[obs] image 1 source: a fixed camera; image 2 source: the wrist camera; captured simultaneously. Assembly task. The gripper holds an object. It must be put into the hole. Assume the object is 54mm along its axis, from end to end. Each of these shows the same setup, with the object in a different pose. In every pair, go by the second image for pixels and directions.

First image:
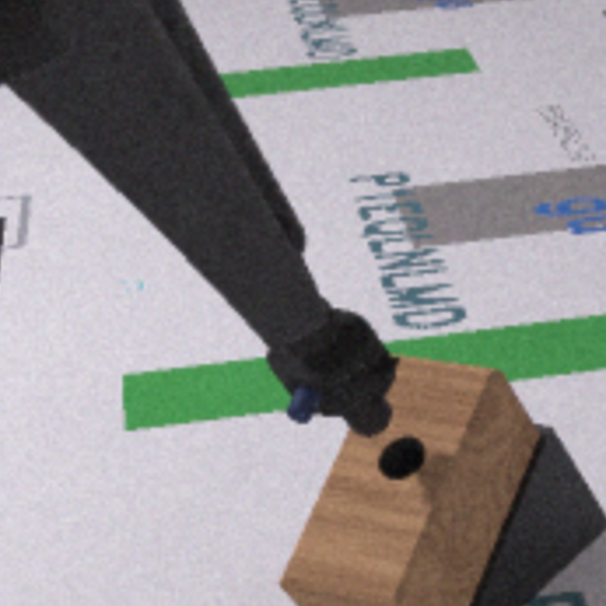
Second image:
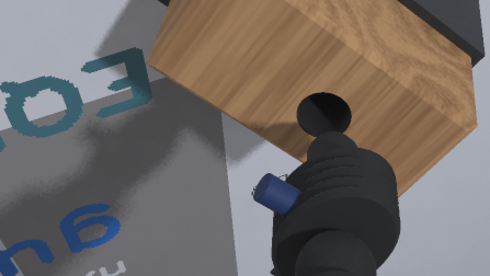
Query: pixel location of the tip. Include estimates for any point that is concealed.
(332, 149)
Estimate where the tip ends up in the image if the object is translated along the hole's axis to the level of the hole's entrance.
(336, 112)
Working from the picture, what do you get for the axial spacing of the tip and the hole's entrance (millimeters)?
11

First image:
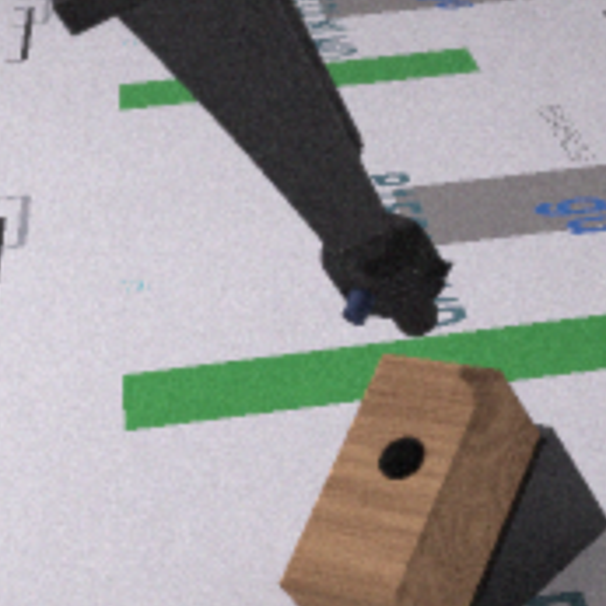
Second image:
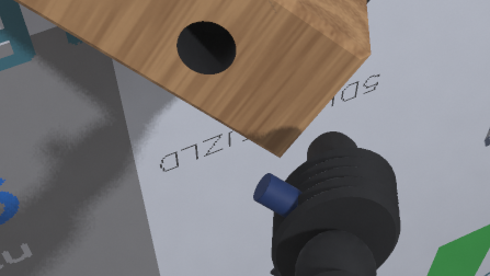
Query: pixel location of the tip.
(332, 149)
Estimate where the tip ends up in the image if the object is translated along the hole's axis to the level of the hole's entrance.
(332, 115)
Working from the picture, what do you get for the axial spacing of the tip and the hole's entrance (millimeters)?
10

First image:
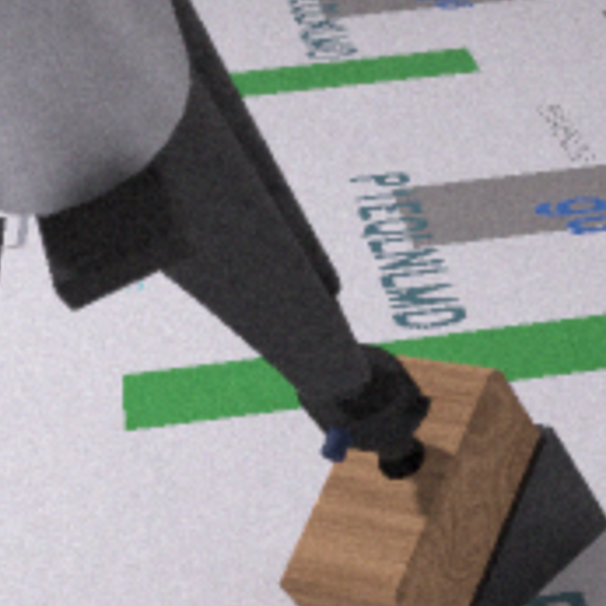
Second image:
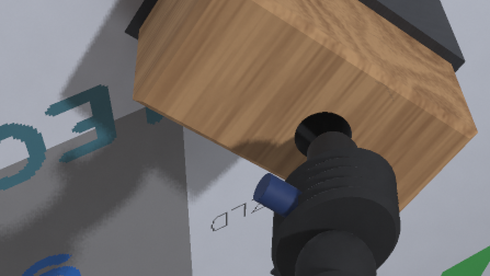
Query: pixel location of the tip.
(332, 149)
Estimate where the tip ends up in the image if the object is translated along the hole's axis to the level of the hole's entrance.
(330, 138)
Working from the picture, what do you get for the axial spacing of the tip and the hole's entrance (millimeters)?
3

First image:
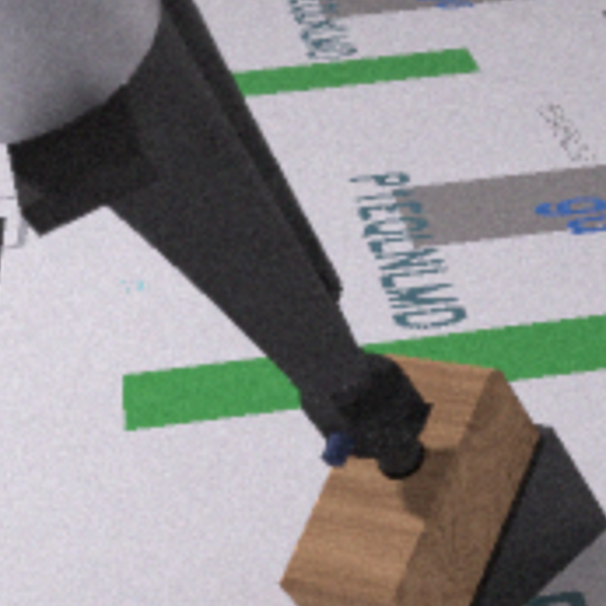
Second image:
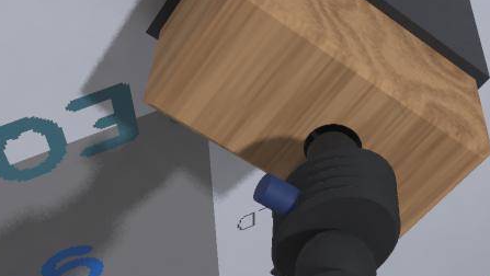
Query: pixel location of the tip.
(332, 149)
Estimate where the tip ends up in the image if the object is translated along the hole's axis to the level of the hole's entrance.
(332, 148)
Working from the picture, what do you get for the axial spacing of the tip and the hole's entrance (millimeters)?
0

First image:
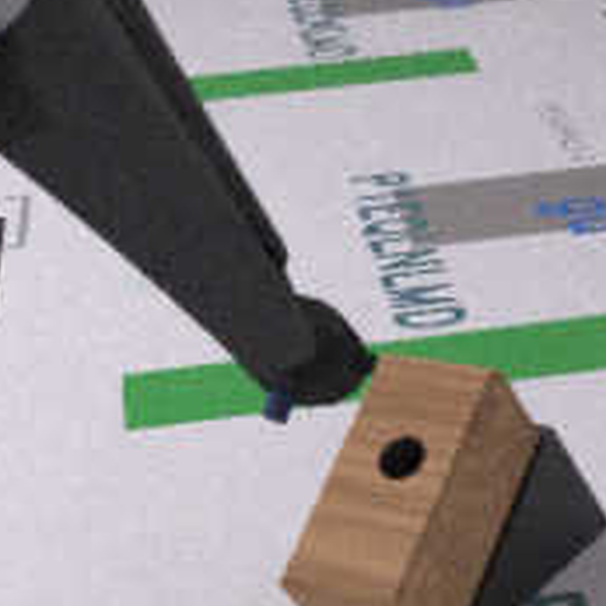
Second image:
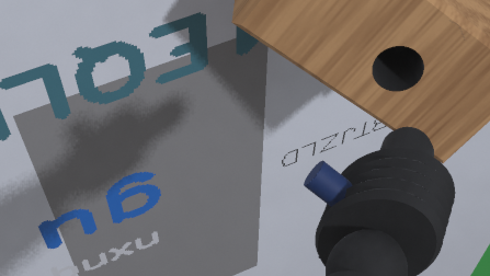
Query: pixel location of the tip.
(410, 144)
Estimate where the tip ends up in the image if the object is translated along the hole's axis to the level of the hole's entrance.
(399, 56)
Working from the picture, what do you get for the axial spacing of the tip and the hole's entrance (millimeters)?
28

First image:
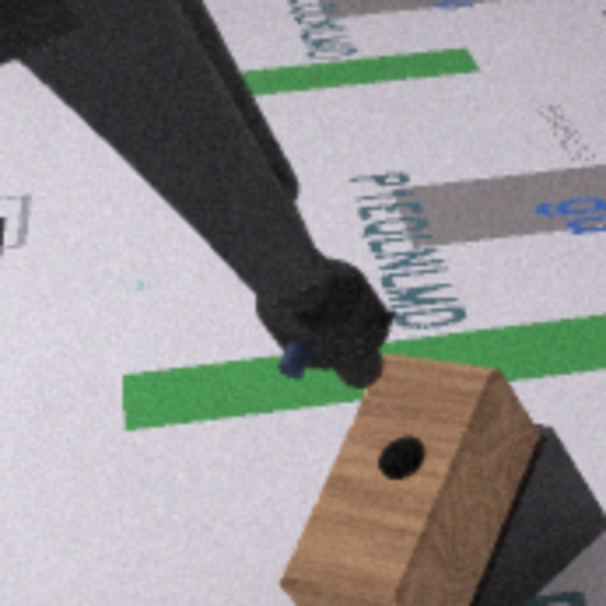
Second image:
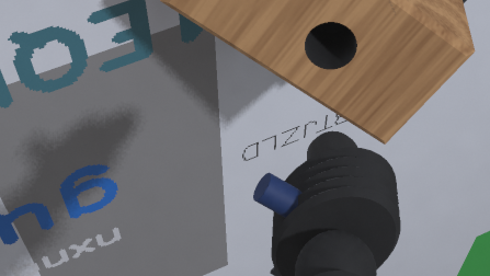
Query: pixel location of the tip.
(332, 148)
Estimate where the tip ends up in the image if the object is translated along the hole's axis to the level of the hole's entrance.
(330, 64)
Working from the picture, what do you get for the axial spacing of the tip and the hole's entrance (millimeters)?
28
